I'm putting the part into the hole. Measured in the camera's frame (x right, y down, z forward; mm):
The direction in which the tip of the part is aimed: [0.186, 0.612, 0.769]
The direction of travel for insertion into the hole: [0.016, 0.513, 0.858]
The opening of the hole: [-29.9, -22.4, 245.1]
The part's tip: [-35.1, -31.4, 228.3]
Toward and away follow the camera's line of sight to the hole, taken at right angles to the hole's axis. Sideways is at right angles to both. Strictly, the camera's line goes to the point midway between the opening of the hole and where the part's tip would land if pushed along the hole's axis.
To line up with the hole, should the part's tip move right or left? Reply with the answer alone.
right
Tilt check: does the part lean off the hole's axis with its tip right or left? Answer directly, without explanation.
right
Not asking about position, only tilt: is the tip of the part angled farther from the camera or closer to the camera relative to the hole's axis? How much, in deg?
closer, 10°
